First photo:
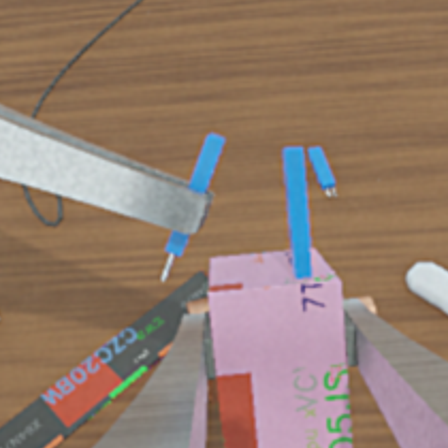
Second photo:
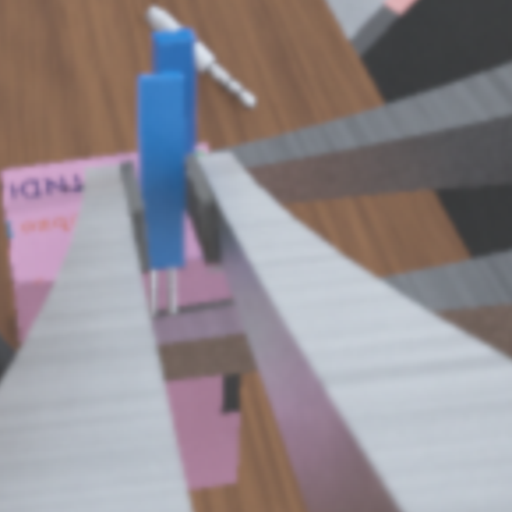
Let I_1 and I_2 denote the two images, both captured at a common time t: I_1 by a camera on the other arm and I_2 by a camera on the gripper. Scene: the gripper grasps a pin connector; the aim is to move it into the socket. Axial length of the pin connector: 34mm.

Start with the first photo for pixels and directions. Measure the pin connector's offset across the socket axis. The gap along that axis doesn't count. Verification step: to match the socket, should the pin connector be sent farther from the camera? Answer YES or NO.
YES

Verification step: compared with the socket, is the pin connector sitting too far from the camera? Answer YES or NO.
NO

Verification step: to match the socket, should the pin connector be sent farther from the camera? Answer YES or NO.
YES

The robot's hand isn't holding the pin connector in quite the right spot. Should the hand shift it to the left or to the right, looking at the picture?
It should shift it to the right.

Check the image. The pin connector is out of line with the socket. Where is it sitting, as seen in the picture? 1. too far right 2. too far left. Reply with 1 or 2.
2

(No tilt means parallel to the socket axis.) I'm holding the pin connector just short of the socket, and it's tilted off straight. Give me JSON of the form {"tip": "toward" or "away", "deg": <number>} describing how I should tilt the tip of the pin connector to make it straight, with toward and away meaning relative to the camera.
{"tip": "toward", "deg": 6}

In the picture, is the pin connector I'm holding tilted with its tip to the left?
Yes
